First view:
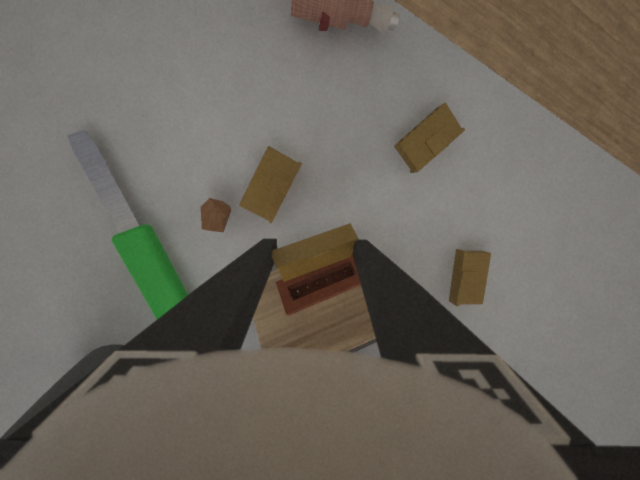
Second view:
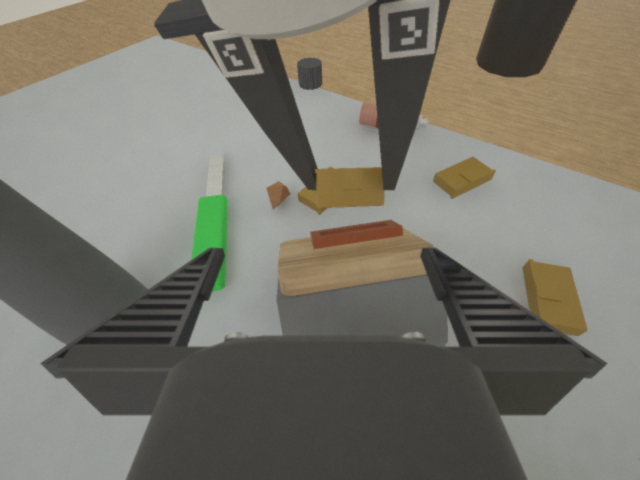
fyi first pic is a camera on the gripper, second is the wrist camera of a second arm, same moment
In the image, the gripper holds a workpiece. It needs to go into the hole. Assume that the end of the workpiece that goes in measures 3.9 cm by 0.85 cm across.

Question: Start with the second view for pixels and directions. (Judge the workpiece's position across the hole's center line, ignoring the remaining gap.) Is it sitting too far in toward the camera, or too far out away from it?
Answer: Too far out away from it

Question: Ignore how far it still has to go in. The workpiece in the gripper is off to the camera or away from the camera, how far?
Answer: Away from the camera, 7.0 mm.

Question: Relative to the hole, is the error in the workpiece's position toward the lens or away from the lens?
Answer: Away from the lens

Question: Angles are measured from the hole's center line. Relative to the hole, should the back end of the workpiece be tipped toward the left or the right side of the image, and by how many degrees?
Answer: Toward the left side, 6 degrees

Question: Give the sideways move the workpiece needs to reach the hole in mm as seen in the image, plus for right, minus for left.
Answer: +0.9 mm
